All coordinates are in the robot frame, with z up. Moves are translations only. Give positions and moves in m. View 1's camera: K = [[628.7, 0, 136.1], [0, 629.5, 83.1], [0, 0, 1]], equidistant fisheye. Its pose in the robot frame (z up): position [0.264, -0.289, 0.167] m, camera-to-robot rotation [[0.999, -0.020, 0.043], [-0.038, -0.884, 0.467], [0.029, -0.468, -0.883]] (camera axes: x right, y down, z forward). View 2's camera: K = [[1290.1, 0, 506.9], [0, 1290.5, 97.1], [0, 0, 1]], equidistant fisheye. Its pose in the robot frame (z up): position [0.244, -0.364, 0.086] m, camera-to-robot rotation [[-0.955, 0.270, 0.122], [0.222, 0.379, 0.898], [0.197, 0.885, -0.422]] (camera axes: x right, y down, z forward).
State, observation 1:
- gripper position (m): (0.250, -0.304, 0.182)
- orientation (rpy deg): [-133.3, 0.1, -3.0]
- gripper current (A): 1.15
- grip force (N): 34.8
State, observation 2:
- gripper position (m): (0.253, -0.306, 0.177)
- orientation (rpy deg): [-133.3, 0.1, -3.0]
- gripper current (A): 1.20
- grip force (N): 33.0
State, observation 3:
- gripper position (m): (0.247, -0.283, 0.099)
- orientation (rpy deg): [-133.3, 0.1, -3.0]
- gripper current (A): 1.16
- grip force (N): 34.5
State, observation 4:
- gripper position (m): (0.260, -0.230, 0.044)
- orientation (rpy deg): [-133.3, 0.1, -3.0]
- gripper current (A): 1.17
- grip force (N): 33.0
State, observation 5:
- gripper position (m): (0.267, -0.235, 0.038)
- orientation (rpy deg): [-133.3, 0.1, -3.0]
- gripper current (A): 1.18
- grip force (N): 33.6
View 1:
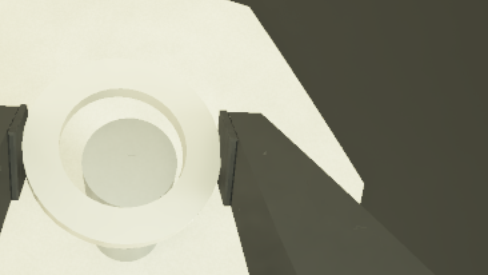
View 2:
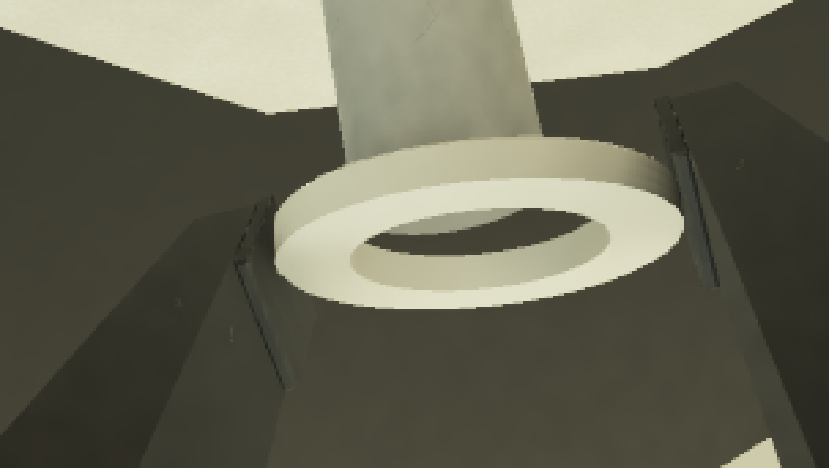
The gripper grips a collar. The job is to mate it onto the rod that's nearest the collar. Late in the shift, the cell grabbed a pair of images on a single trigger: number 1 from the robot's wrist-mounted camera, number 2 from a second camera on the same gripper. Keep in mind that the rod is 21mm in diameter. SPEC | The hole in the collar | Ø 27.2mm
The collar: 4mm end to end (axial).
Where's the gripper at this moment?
(0.267, -0.235, 0.038)

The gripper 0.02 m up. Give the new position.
(0.267, -0.235, 0.058)

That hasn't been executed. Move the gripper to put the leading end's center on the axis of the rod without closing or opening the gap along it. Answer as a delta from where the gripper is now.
(0.002, -0.001, 0.000)
